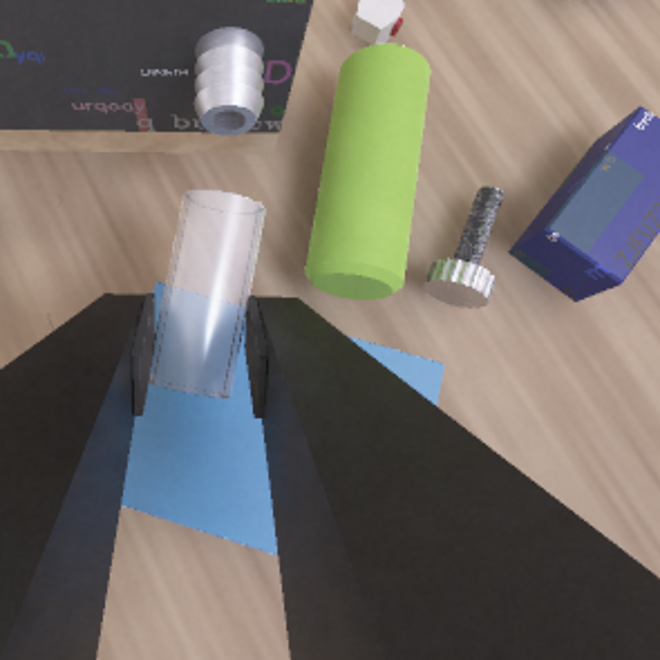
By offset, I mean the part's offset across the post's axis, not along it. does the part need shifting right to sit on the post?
yes

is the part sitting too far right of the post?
no

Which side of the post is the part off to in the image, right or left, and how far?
Left, 1 mm

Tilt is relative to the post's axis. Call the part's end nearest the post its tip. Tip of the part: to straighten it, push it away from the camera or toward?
Away

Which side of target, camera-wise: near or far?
Far.

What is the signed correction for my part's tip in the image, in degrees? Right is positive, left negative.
-10°

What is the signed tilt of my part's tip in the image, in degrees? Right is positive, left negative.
10°
